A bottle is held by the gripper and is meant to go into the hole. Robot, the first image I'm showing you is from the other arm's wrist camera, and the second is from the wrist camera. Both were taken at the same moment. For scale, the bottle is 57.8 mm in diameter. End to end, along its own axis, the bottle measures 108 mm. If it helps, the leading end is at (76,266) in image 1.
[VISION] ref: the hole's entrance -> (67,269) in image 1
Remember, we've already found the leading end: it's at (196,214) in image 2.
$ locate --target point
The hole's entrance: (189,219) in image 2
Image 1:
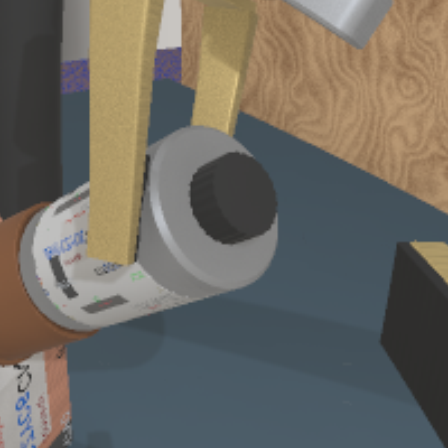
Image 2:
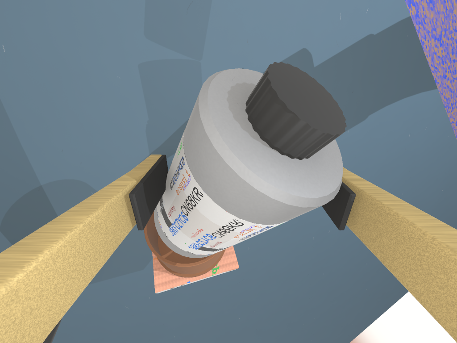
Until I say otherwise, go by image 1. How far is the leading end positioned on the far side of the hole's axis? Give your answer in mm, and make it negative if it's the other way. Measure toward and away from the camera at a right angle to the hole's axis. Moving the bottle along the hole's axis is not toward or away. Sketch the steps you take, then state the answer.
Image 1: leading end at (76,266), hole at (67,269)
Image 2: leading end at (196,214), hole at (189,219)
Let g be the gap along the axis, d the offset away from image 1's camera, and s the offset downward in image 1
s ≈ 0.2 mm
In image 1 it looks 4.3 mm out along the axis: 0.78 g + 0.62 d = 4.3
In image 2 it looks 5.6 mm across the axis (right is positive): -0.98 d + 0.22 s = 5.6
Solving: g = 10.0 mm, d = -5.7 mm
So: -5.7
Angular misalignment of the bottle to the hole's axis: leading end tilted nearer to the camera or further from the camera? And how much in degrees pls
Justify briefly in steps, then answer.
If it were straight, the bottle would be seen about 52° from end-on
It's seen about 34° from end-on
Its tail end leans 52 - 34 = 18° nearer to the camera, so its leading end points further from the camera
So: further, 18°
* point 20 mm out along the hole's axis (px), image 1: (100,255)
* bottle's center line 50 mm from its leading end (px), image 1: (143,237)
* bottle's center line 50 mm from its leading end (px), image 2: (225,183)
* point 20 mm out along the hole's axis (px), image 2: (187,209)
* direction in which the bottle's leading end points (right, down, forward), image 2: [-0.43, 0.49, 0.76]
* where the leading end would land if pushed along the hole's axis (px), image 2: (196,219)
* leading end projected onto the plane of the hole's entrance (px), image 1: (59,272)
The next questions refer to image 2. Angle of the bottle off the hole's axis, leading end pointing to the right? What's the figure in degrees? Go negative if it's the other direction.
-18
